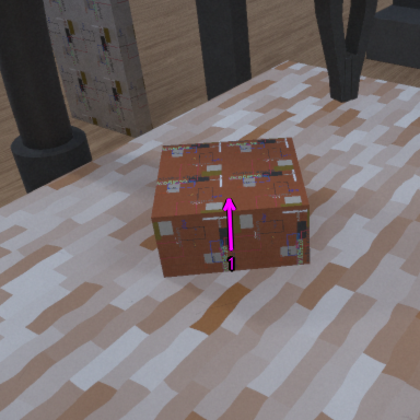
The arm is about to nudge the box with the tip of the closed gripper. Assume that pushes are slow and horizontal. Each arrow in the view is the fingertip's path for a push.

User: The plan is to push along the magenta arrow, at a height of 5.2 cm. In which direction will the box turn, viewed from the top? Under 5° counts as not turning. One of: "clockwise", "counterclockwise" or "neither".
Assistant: neither
